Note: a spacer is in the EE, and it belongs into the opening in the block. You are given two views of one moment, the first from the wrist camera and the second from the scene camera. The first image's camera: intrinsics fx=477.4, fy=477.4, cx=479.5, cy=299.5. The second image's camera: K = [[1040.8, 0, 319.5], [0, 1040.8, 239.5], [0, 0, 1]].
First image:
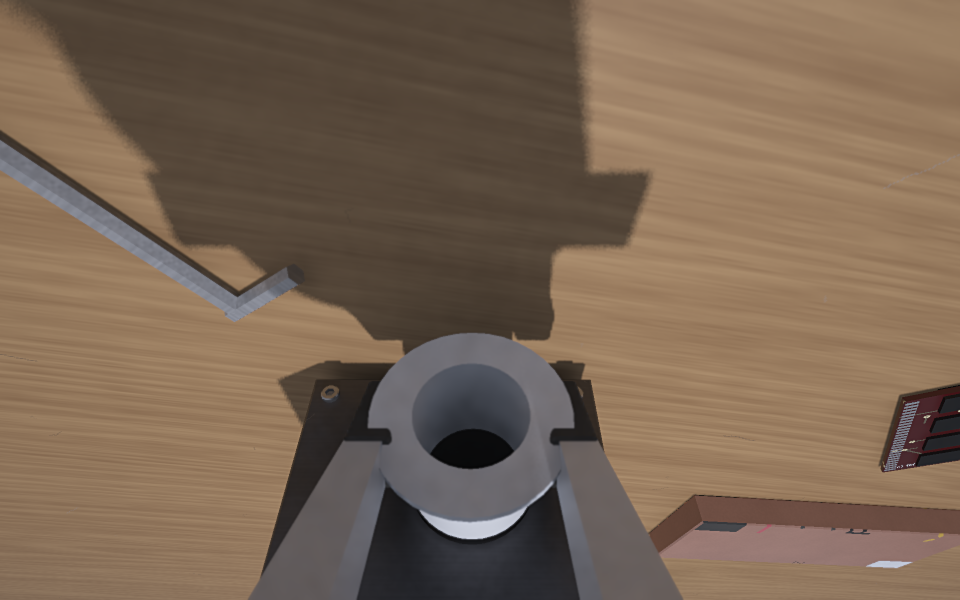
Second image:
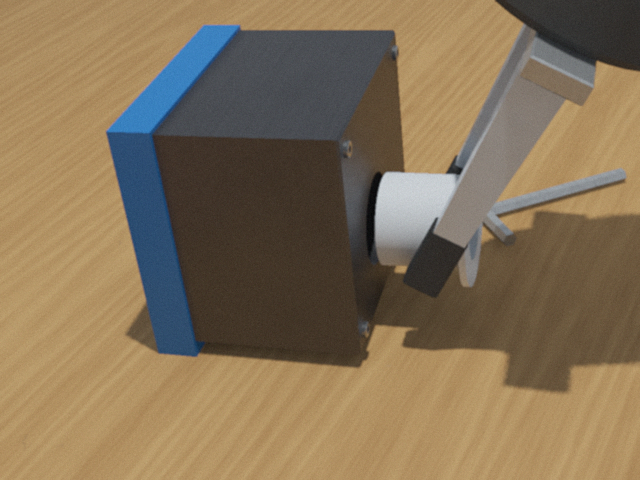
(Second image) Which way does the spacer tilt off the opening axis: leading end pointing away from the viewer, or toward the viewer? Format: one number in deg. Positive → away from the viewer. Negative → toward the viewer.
0.1
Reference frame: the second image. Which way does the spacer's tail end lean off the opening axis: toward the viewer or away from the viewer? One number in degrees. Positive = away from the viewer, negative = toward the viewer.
-0.1
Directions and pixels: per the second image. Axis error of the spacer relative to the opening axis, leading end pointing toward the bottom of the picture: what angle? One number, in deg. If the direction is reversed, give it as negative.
0.1
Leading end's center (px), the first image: (472, 472)
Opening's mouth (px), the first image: (472, 478)
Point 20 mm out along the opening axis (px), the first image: (471, 437)
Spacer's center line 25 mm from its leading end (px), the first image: (471, 417)
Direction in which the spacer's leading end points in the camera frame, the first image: [0.00, 0.69, 0.73]
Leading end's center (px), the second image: (385, 218)
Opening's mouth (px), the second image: (376, 218)
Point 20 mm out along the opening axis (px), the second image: (441, 221)
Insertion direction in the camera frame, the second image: [-0.96, -0.05, 0.27]
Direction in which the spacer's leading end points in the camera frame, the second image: [-0.96, -0.05, 0.27]
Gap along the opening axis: 2.8 mm
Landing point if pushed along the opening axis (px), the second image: (376, 218)
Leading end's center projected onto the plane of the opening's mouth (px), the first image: (472, 478)
